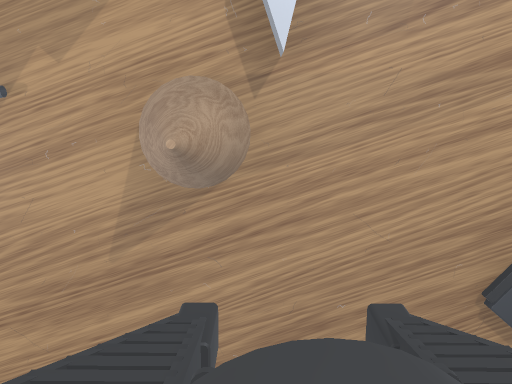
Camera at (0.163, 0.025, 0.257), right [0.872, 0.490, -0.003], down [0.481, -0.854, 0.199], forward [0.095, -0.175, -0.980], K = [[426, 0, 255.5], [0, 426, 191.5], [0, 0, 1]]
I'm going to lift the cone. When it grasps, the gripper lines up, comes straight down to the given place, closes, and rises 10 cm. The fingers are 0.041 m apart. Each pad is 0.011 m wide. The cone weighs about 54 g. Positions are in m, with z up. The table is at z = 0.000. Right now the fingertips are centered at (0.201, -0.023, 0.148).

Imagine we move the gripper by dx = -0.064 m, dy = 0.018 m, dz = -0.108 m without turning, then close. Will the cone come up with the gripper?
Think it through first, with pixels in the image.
Open fingertips: (142, 132) and (224, 132)
Their height above the table: 0.040 m
Way in: clear.
The fingers overlap it by 0.032 m from their tips.
Width at the pads: 0.031 m
Once gripped, the pads press on it about 25° from head-on.
Weight: about 54 g
Center of mass: (189, 135), 0.003 m horizontally from the middle of where it's gripped
The pads can hold that.
Answer: Yes.

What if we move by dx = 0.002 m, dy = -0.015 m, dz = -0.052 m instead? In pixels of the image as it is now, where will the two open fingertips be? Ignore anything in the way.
(215, 291) and (316, 291)

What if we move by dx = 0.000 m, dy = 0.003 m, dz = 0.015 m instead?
(218, 347) and (387, 348)

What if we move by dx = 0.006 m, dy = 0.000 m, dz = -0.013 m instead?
(240, 313) and (372, 314)

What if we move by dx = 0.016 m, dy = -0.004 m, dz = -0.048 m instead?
(260, 289) and (364, 289)

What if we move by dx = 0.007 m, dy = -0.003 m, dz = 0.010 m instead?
(231, 367) and (390, 368)

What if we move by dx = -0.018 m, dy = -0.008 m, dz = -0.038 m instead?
(173, 268) and (286, 268)

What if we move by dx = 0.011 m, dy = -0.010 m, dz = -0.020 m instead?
(238, 334) and (362, 334)
